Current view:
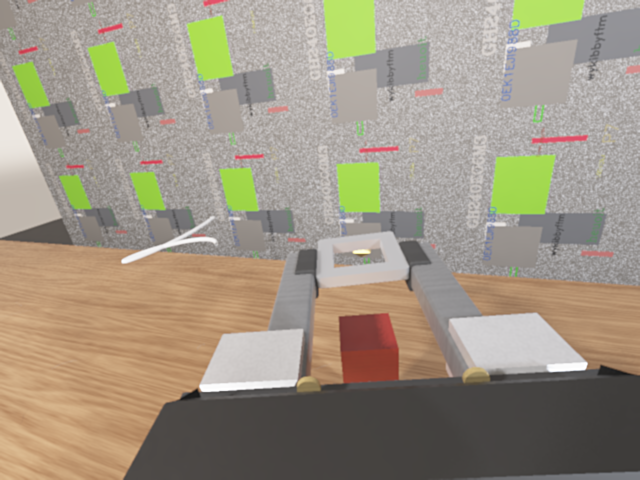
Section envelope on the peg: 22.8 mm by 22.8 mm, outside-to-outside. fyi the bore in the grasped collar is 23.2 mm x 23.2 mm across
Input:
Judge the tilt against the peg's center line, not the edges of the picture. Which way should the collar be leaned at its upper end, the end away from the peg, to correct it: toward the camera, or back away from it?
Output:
Back away from it
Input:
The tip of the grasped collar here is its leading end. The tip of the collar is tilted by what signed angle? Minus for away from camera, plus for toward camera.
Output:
-2°
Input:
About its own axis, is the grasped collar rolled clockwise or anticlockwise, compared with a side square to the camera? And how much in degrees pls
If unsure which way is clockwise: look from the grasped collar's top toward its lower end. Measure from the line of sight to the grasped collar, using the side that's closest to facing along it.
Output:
anticlockwise, 3°
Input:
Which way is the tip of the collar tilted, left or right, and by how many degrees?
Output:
Right, 2 degrees
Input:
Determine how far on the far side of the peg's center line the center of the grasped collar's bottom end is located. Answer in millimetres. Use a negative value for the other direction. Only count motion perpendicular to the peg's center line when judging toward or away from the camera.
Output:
20.4
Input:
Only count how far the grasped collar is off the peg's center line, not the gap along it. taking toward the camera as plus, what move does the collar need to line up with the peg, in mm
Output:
+20.4 mm
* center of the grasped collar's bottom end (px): (359, 262)
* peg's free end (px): (366, 330)
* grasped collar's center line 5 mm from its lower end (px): (358, 252)
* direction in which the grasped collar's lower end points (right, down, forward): [0.14, 0.90, 0.41]
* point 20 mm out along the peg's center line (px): (363, 290)
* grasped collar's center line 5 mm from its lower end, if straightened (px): (358, 252)
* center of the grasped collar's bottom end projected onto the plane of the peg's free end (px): (361, 302)
